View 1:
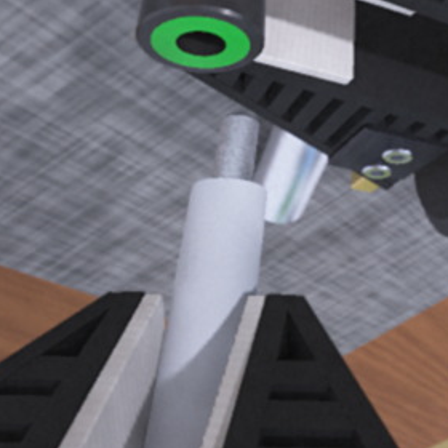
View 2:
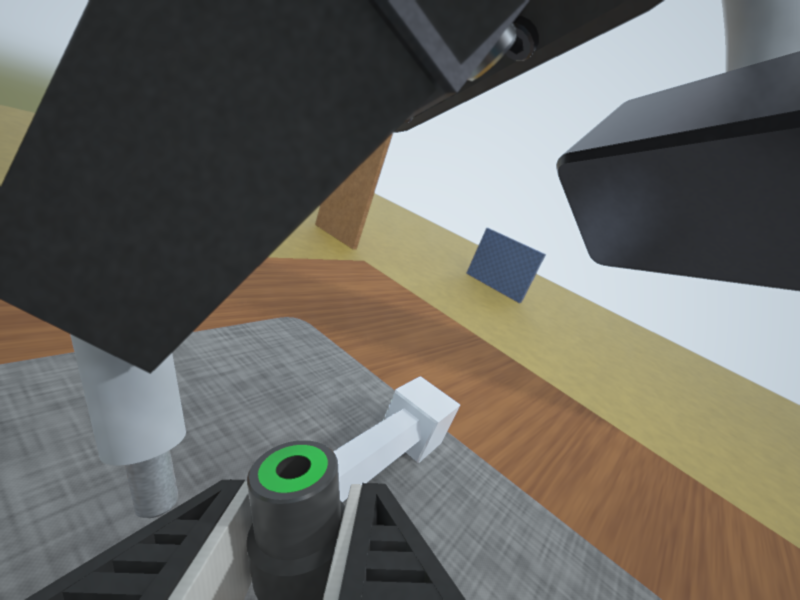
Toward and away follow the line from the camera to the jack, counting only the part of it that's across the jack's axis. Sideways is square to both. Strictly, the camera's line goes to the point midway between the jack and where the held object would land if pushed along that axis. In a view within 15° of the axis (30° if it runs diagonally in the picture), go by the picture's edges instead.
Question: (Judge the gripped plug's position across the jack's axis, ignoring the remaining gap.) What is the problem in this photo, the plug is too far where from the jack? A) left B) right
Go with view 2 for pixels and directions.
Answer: A
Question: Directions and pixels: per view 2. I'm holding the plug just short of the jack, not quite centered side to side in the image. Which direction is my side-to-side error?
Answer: Leftward.
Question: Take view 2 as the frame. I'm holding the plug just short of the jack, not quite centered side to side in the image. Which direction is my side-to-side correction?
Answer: Rightward.
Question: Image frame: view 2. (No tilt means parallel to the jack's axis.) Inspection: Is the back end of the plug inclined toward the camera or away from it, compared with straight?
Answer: The back end is inclined 5° away from the camera.
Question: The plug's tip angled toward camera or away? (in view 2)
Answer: toward
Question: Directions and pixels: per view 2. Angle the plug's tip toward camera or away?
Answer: away
